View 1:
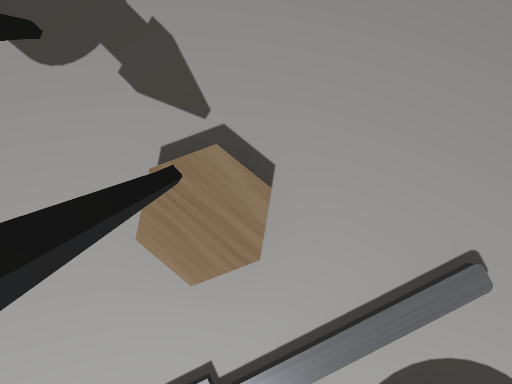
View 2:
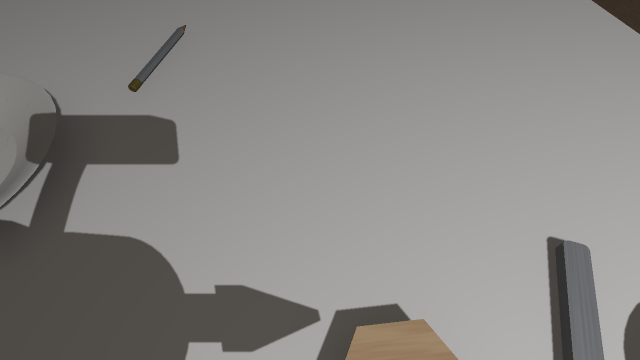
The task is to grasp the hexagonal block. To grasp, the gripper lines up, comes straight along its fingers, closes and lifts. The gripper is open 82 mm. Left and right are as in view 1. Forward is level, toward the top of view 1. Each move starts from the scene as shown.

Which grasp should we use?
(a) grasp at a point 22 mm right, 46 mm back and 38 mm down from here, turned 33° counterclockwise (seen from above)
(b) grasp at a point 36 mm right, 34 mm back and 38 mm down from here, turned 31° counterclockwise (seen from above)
(b)

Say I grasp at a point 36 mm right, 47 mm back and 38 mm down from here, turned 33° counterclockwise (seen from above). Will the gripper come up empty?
No.

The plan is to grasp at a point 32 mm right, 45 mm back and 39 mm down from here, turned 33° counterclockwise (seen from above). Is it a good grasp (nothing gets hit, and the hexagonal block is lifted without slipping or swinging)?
Yes.
